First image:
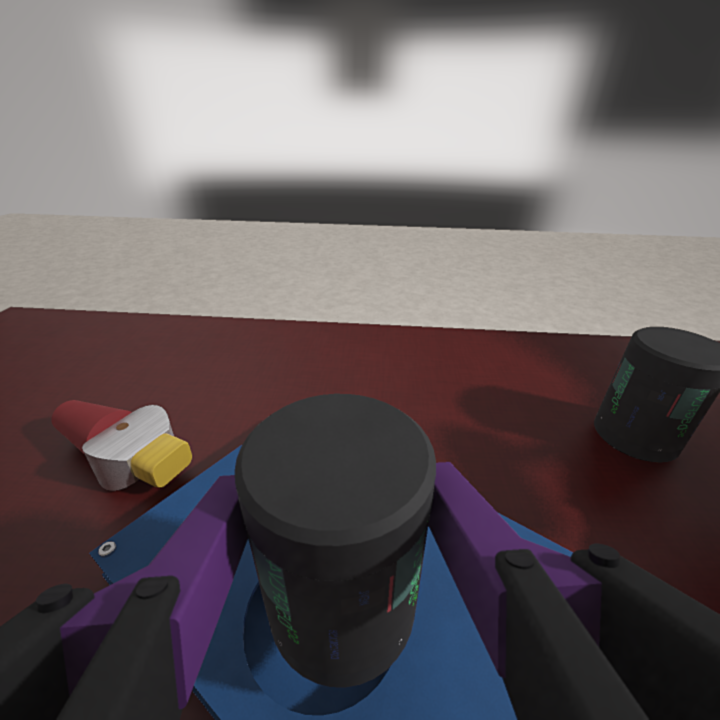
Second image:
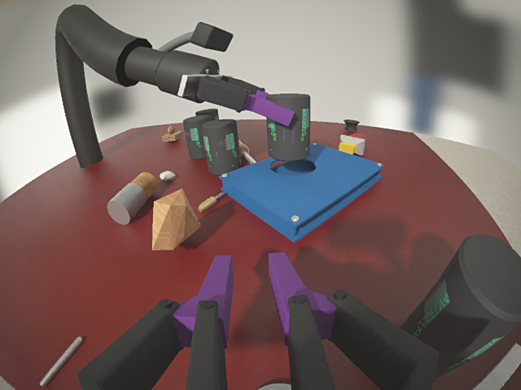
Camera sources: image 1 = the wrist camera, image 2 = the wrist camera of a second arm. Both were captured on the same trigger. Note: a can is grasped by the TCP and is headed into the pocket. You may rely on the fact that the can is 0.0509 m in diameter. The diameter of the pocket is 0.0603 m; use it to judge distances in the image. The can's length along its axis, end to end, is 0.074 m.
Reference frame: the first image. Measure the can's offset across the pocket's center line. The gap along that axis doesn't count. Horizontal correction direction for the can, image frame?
left
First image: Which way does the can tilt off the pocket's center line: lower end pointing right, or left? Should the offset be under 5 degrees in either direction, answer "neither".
neither
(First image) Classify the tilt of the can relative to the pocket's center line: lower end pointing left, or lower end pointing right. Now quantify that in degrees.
Right, 1 degree
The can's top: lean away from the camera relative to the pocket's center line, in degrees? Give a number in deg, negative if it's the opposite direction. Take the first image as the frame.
0
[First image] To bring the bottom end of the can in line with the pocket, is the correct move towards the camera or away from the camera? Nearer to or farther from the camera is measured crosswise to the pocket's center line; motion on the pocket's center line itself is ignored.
Away
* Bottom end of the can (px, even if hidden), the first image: [342, 600]
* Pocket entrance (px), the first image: [322, 613]
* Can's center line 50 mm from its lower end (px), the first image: [338, 508]
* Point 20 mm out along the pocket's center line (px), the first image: [321, 585]
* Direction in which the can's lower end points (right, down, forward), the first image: [0.00, 0.86, 0.52]
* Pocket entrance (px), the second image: [292, 165]
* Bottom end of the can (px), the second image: [288, 154]
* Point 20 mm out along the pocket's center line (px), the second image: [292, 151]
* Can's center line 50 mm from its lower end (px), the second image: [288, 114]
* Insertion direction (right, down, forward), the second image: [0.07, 0.86, 0.51]
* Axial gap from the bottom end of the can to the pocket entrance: 17.8 mm
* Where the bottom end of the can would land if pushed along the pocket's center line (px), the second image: [288, 167]
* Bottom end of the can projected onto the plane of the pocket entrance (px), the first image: [342, 624]
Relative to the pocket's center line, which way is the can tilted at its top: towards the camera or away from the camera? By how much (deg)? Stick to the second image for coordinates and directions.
Away, 1 degree
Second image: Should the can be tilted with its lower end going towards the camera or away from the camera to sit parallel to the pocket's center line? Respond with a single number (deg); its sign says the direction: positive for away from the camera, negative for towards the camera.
1
